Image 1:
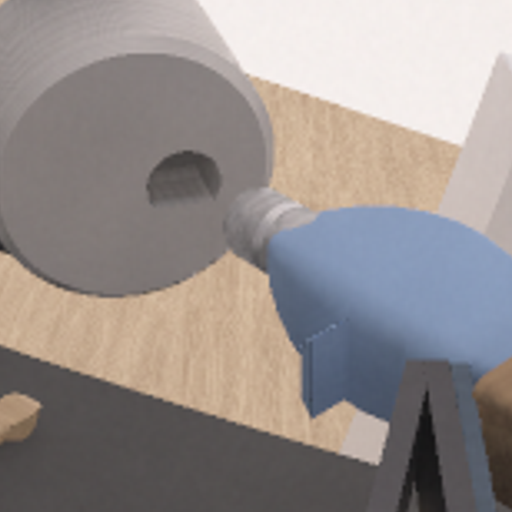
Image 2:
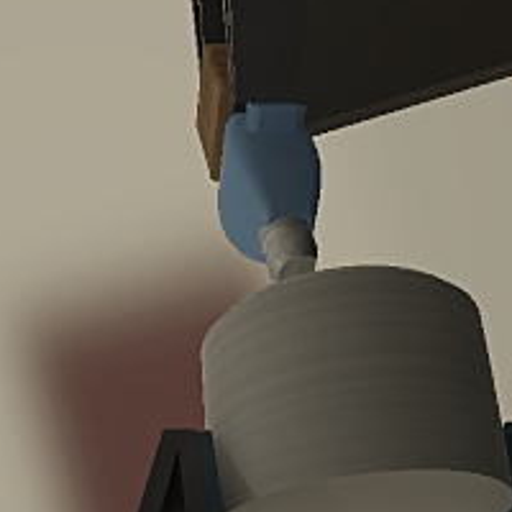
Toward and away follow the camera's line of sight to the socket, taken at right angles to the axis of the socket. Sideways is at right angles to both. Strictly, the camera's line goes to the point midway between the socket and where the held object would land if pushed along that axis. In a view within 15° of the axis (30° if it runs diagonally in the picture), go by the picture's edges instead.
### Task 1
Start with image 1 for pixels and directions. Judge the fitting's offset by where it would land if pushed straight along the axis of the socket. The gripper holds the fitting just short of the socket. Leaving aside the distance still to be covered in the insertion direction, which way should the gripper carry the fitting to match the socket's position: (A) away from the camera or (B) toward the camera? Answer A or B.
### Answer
A

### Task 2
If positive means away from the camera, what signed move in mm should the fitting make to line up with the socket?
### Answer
+1.7 mm

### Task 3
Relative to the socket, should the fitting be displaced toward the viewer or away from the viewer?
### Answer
Away from the viewer

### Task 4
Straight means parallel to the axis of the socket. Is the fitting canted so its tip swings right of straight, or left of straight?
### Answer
Left

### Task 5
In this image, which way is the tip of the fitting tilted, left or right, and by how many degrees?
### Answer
Left, 22 degrees

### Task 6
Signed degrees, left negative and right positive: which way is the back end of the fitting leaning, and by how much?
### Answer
+22°

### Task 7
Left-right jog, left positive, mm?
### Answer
4.2 mm
